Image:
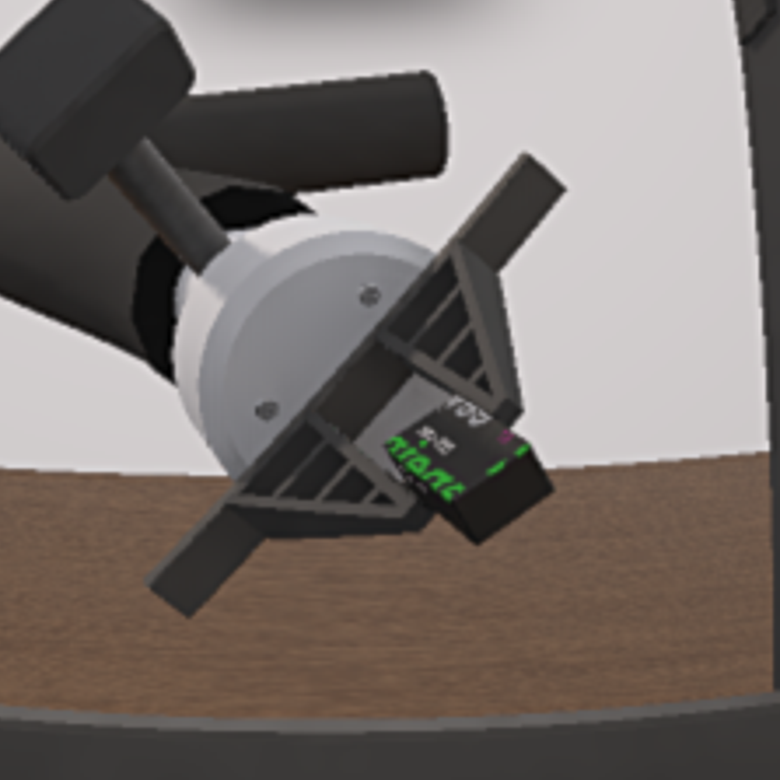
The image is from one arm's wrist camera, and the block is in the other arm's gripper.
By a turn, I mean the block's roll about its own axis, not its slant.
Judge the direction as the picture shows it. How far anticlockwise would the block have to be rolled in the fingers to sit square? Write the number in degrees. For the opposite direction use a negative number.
17
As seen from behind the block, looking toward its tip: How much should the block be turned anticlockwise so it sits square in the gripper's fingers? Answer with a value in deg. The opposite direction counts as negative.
-17
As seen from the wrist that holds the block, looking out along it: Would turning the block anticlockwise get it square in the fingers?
No
